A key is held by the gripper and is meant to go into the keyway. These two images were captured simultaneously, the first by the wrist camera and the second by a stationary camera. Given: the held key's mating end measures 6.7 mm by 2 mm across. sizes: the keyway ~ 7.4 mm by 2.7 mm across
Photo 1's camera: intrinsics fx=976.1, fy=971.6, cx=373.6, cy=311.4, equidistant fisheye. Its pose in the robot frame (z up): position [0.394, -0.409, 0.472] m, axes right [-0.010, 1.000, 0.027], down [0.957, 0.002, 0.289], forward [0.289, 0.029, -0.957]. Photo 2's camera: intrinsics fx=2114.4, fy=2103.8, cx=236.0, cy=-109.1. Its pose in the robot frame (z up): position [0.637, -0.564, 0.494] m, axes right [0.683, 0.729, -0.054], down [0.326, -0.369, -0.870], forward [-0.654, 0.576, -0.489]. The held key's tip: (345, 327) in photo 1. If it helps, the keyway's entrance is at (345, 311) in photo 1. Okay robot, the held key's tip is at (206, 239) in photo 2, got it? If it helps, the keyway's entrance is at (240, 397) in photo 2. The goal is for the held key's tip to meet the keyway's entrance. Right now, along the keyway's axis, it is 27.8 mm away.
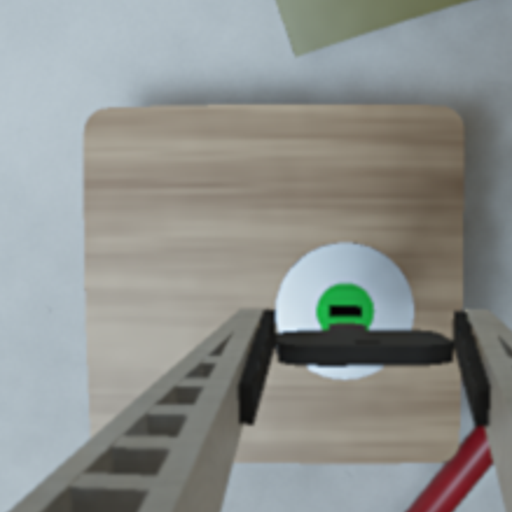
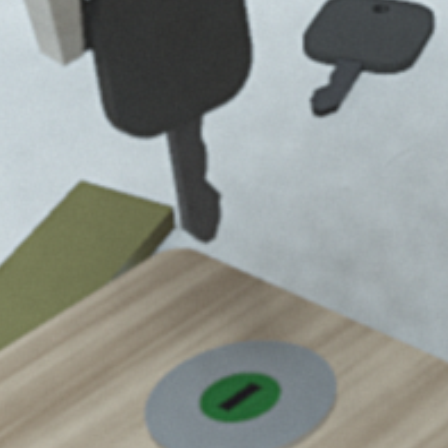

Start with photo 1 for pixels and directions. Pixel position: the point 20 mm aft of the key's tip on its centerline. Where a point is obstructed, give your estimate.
(354, 338)
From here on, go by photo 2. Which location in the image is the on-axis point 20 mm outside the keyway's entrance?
(216, 285)
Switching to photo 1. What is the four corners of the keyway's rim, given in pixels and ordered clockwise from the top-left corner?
(328, 305), (362, 305), (362, 317), (328, 317)
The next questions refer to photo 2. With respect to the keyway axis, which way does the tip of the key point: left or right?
left
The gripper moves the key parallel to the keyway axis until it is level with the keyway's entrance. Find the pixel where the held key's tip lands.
(239, 396)
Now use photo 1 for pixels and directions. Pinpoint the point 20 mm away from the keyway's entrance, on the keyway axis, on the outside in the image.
(345, 323)
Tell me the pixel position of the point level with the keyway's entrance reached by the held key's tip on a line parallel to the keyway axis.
(345, 310)
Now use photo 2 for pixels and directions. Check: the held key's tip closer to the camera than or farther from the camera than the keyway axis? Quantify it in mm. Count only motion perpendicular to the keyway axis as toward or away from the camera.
0 mm
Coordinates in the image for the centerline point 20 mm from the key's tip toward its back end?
(185, 114)
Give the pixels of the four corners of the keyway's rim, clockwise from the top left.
(216, 406), (251, 381), (263, 387), (228, 412)
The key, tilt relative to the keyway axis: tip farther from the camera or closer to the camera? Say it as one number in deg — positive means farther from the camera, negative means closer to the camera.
-4
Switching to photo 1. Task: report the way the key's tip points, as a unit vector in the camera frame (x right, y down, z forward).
[-0.11, -0.07, 0.99]
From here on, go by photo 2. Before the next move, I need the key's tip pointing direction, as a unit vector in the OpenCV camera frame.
[0.14, 0.95, 0.29]
